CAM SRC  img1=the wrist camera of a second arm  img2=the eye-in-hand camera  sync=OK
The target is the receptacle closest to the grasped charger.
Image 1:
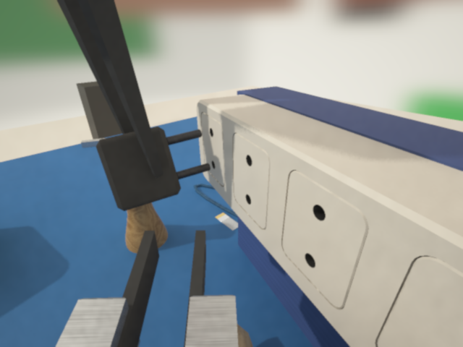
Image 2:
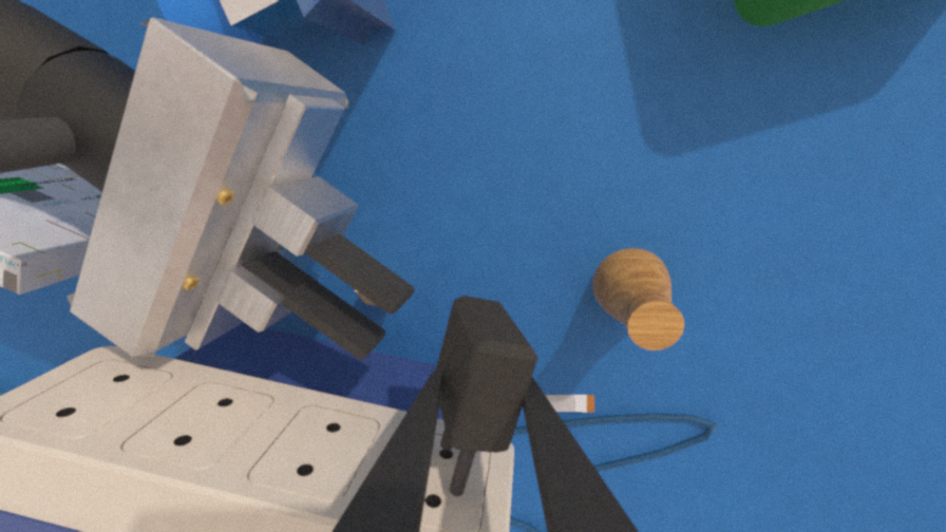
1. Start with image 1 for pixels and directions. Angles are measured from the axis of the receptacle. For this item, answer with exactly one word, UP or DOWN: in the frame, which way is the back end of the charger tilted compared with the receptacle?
DOWN

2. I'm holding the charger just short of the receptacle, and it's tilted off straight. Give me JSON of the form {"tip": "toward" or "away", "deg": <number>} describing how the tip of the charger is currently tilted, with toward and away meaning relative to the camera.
{"tip": "toward", "deg": 7}

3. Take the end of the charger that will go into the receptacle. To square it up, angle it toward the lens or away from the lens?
Away from the lens

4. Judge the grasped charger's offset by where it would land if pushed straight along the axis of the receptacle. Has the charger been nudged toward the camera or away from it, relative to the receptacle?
Away from it

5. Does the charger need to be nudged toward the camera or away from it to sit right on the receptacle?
Toward it
